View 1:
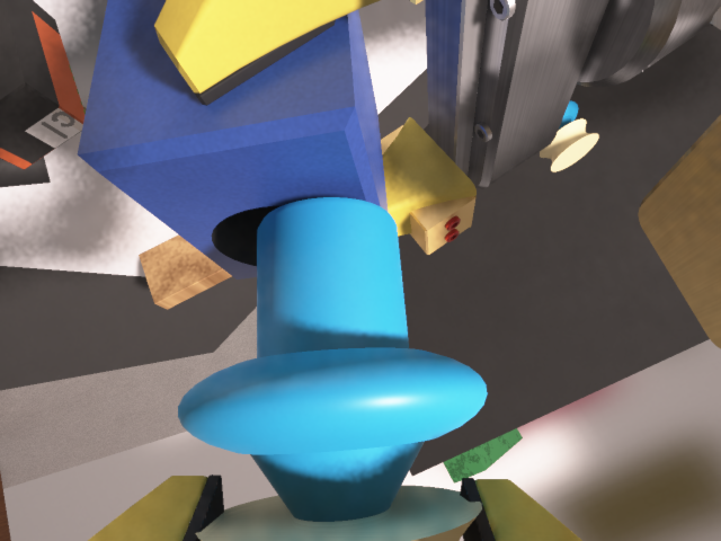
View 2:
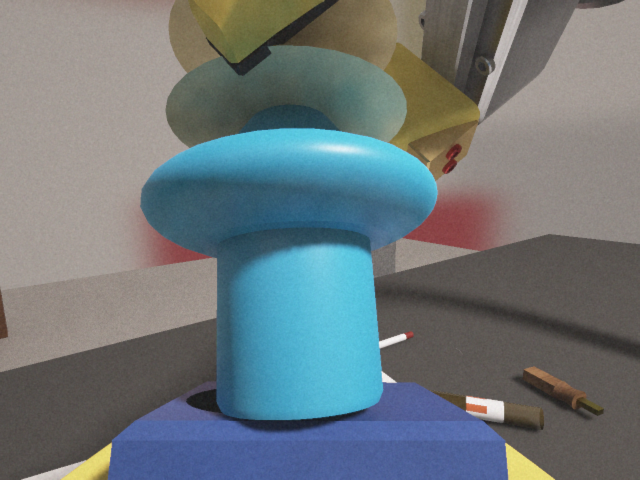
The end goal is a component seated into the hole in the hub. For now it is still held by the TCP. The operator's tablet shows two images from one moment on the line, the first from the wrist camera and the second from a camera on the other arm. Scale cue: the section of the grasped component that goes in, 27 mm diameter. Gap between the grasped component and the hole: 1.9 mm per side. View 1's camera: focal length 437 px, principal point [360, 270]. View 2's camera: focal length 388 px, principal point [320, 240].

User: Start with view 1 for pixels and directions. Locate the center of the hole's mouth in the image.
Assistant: [287, 242]
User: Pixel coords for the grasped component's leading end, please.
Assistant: [327, 227]
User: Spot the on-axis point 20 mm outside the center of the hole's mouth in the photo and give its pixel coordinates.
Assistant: [288, 334]
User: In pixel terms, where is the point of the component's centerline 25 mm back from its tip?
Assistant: [334, 356]
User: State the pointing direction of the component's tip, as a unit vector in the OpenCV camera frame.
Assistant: [-0.07, -0.95, 0.30]
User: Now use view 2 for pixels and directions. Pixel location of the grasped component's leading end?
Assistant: [301, 401]
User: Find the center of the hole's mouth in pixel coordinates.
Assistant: [271, 396]
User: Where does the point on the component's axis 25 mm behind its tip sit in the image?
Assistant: [294, 252]
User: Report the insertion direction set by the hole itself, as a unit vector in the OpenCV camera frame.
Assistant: [-0.01, 0.98, -0.21]
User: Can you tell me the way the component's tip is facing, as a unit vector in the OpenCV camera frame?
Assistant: [0.06, 0.97, -0.22]
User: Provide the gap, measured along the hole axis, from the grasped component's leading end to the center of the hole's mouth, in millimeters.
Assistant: 1.0 mm
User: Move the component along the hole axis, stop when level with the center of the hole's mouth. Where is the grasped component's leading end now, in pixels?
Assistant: [301, 407]
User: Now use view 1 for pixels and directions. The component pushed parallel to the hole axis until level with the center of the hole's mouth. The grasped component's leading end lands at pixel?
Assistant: [327, 223]
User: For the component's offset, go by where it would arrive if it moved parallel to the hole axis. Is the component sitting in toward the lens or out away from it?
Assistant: in
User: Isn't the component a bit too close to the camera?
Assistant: Yes
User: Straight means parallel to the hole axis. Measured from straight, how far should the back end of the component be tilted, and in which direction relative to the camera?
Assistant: 4°, toward the camera
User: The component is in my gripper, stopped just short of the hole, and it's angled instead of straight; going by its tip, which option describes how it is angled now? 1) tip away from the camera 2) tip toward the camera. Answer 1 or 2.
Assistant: 2
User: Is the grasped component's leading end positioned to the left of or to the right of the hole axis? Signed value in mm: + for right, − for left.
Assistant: 8.2
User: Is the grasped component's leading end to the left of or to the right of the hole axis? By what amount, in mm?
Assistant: right, 8.2 mm
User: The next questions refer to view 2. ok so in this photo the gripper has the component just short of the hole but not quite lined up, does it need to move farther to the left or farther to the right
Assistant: farther to the left
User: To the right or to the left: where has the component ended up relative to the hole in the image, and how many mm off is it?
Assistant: To the right, 5.2 mm
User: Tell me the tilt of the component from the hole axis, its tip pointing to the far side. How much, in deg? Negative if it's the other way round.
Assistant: -1
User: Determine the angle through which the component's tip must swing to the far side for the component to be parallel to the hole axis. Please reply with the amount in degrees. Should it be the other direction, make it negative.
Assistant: 1
